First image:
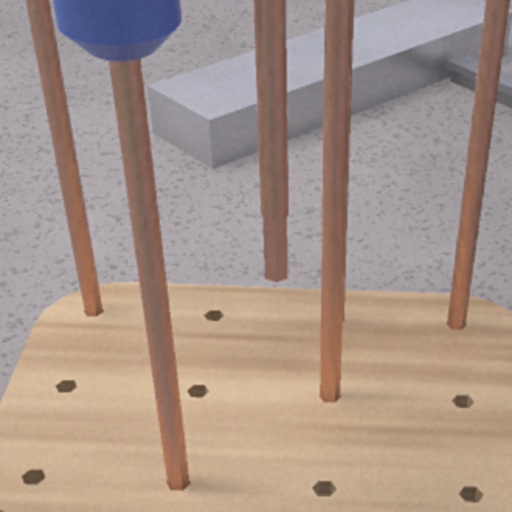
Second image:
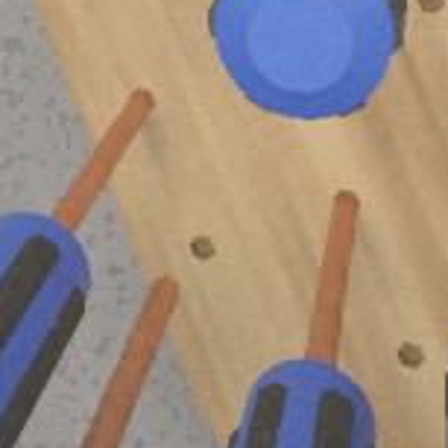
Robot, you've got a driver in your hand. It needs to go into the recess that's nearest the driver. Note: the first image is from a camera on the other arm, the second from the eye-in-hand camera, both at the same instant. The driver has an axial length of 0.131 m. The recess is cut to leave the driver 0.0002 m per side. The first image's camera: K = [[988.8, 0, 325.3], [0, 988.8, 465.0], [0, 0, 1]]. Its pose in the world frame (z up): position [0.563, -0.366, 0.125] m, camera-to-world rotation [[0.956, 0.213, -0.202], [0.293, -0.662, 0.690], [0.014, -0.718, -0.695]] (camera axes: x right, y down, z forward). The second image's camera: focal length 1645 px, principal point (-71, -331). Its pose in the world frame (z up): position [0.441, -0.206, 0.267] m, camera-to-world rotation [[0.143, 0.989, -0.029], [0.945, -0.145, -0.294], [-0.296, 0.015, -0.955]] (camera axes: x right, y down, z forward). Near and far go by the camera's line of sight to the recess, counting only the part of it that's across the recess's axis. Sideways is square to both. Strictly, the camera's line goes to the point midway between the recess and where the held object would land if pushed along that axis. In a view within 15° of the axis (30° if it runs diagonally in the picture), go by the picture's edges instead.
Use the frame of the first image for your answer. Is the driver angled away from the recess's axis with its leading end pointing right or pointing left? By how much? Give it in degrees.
0.0°

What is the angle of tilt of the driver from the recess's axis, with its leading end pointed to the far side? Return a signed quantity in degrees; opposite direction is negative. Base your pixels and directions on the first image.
0.0

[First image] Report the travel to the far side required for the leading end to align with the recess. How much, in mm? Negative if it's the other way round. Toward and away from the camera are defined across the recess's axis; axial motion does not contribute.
-4.2

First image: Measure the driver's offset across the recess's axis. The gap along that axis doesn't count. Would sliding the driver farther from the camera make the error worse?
Yes
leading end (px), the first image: (276, 276)
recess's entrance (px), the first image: (324, 488)
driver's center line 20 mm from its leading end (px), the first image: (273, 143)
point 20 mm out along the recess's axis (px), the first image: (326, 396)
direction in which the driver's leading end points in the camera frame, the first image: [-0.01, 0.72, 0.70]
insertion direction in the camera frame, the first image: [-0.01, 0.72, 0.70]
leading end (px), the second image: (166, 287)
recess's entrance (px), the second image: (202, 247)
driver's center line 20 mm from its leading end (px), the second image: (141, 348)
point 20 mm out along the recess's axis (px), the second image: (183, 295)
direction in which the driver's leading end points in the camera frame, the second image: [0.30, -0.01, 0.96]
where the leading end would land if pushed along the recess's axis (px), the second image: (205, 195)
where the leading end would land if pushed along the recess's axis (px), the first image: (281, 471)
